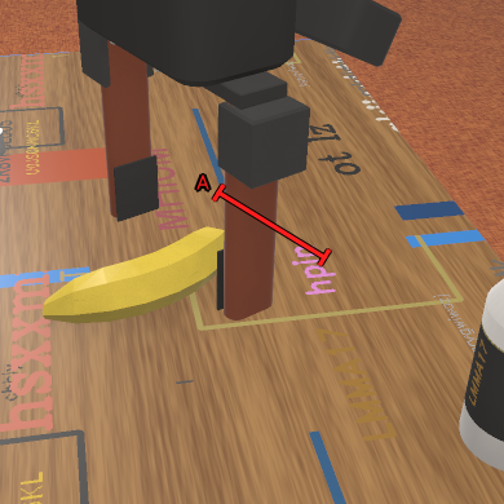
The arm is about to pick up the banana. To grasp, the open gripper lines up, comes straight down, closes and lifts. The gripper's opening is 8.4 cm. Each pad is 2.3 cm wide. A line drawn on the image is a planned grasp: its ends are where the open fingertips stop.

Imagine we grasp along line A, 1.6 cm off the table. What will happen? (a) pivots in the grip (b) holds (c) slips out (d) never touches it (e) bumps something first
d
